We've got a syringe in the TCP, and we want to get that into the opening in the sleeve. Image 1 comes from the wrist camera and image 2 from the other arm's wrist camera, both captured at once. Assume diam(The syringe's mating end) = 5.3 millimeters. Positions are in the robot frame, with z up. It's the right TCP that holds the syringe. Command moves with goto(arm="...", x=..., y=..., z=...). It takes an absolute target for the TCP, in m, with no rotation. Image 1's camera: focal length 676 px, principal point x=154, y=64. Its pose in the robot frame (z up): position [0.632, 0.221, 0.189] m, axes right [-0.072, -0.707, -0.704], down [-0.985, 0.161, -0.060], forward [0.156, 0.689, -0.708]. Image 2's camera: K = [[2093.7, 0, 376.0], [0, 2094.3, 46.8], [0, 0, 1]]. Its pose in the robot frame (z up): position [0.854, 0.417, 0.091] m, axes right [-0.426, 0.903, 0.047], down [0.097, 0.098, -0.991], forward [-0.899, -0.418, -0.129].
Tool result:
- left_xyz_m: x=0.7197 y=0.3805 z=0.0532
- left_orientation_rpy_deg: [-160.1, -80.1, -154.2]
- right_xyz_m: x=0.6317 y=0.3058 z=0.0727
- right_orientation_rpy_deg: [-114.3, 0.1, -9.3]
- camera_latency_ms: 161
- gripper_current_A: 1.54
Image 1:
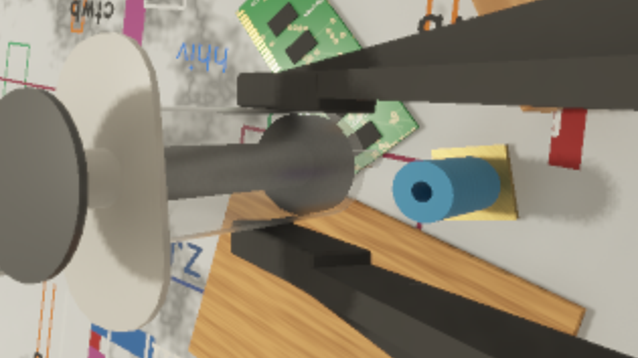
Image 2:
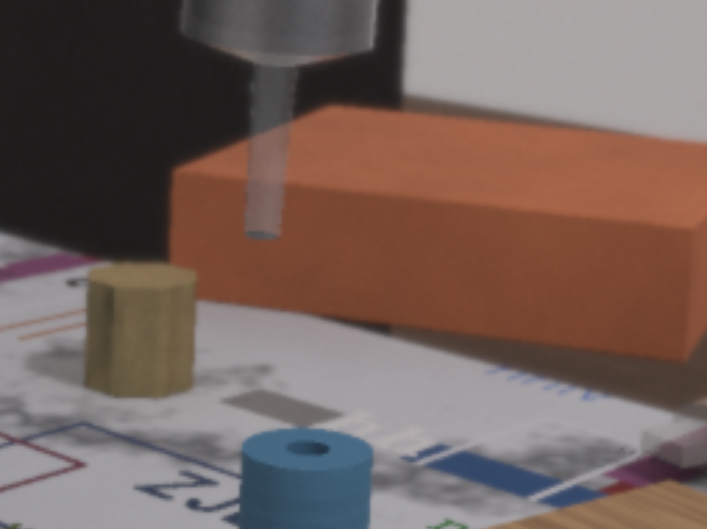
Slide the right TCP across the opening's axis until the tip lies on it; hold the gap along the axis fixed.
goto(arm="right", x=0.6216, y=0.3083, z=0.0727)
